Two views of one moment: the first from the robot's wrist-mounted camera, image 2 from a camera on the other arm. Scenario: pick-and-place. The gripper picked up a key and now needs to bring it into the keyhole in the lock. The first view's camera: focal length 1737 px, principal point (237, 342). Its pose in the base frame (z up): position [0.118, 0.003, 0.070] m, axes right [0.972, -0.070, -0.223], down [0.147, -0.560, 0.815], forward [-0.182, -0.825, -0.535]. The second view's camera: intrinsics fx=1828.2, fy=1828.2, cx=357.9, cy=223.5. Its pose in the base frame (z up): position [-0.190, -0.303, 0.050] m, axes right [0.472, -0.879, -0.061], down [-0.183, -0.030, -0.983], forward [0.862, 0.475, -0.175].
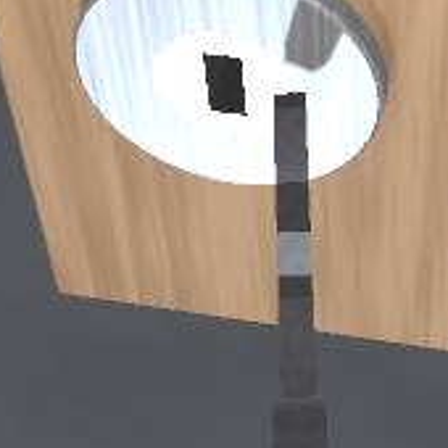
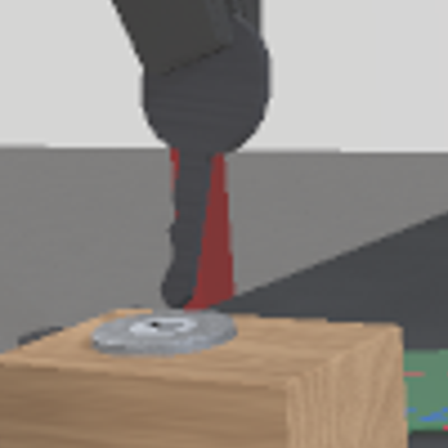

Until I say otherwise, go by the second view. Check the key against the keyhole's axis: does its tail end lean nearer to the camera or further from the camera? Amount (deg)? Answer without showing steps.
Further, 7 degrees

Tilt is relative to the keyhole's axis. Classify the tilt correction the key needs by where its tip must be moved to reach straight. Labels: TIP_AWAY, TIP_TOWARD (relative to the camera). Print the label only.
TIP_AWAY

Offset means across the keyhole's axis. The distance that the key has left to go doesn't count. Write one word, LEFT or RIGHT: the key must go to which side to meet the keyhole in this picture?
LEFT

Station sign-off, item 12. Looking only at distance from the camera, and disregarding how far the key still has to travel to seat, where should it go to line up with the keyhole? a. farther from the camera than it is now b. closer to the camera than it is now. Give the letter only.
b
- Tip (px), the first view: (289, 99)
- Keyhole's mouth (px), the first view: (225, 84)
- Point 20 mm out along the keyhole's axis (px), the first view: (168, 269)
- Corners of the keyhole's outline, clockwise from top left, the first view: (202, 52), (241, 57), (247, 115), (209, 110)
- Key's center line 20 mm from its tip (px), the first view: (295, 308)
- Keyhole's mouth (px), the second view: (163, 326)
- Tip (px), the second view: (174, 308)
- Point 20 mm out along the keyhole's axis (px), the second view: (154, 222)
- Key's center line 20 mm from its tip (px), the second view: (188, 205)
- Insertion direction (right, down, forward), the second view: [0.06, 0.98, 0.17]
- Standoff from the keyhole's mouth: 2.0 mm
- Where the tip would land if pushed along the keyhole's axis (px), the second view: (175, 318)
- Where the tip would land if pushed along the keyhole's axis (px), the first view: (294, 82)
